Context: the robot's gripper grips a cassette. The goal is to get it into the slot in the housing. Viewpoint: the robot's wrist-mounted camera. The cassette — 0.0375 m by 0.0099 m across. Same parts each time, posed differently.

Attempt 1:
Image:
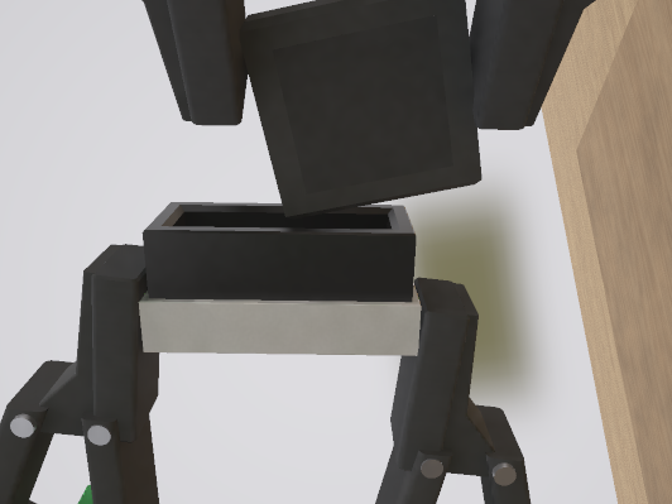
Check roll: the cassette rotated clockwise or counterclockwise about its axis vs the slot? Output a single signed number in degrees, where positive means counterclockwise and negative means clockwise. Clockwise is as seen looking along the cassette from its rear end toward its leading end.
0

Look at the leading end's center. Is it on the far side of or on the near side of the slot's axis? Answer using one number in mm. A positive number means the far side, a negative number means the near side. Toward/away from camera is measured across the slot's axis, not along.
1

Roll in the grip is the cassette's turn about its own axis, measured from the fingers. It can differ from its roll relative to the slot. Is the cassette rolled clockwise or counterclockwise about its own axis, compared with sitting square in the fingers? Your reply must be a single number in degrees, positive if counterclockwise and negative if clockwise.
1

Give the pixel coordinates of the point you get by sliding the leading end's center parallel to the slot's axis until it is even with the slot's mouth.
(380, 216)

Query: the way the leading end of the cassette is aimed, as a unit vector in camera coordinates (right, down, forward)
[0.20, 0.84, 0.51]

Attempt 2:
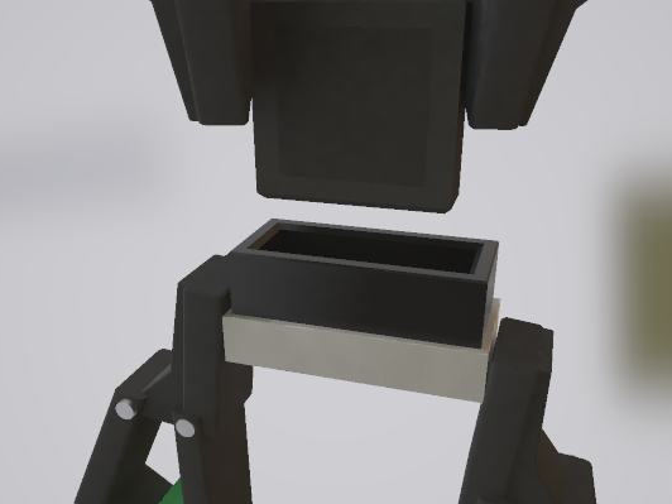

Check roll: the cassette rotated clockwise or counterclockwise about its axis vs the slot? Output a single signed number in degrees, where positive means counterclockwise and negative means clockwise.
0

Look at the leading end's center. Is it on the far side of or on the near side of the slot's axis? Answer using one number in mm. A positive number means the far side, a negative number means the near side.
0

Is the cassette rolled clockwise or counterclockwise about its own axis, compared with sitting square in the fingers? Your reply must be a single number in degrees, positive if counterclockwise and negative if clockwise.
-17

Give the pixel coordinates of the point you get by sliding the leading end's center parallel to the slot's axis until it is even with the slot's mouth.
(356, 245)

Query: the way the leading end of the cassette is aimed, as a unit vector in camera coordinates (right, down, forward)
[0.00, 0.90, 0.43]

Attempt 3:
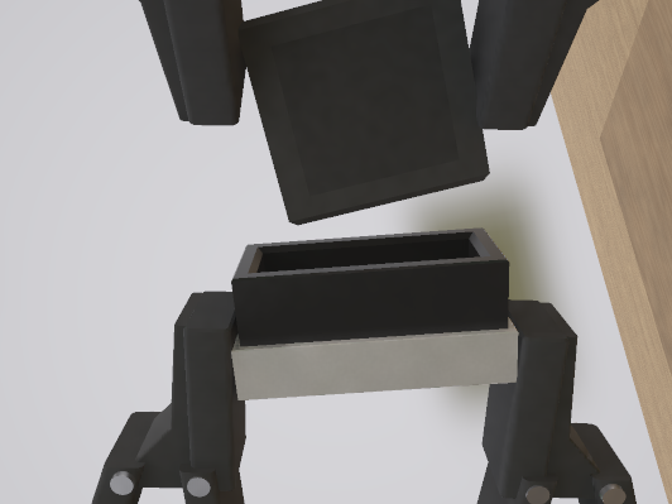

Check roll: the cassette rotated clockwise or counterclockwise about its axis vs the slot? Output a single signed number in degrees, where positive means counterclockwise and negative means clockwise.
0

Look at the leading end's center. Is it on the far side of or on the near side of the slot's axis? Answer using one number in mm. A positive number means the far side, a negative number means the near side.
1

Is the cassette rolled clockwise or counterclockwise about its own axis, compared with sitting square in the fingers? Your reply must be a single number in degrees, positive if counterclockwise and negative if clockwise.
0

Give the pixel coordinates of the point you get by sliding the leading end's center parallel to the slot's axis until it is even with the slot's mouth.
(390, 247)

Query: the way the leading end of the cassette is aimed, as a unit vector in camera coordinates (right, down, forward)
[0.24, 0.91, 0.33]

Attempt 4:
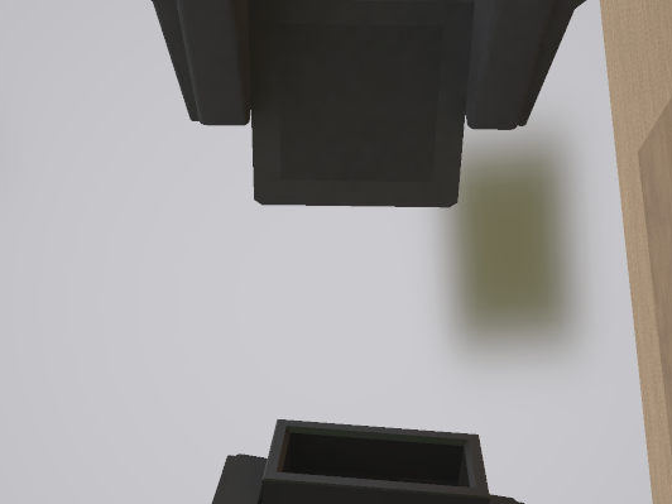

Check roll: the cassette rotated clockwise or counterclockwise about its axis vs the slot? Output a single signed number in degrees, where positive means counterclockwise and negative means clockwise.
4

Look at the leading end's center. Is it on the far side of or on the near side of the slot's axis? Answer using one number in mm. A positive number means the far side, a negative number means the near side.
0

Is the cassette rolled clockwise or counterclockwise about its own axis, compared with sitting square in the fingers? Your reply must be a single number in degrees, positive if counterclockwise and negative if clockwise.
0

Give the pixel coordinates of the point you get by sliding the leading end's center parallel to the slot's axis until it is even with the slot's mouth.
(341, 451)

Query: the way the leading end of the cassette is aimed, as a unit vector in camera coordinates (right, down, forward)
[-0.01, 0.92, 0.38]
